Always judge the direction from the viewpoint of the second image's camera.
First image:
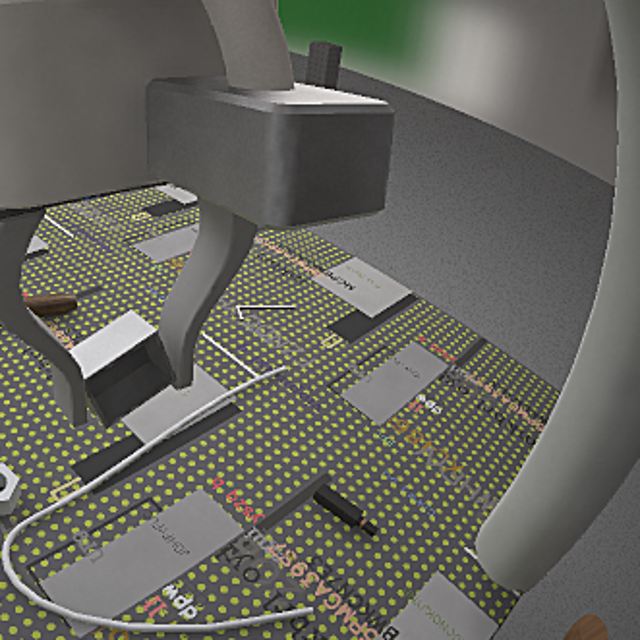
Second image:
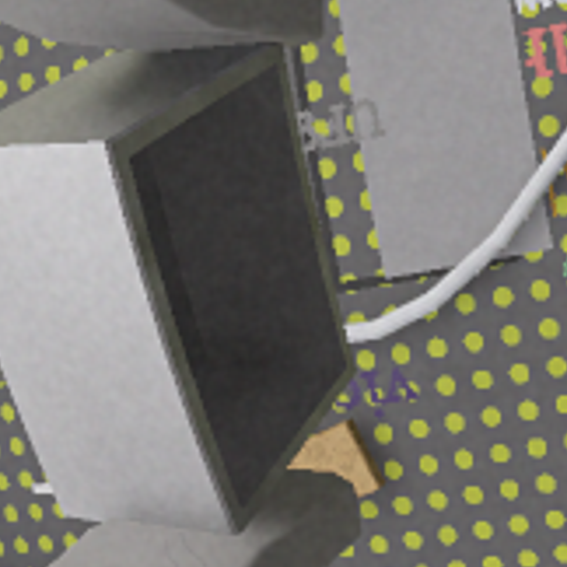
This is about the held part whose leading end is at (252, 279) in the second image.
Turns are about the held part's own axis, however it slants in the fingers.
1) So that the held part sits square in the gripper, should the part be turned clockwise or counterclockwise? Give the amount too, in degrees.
clockwise, 19 deg

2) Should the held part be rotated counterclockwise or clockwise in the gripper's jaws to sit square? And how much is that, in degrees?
clockwise, 19 deg
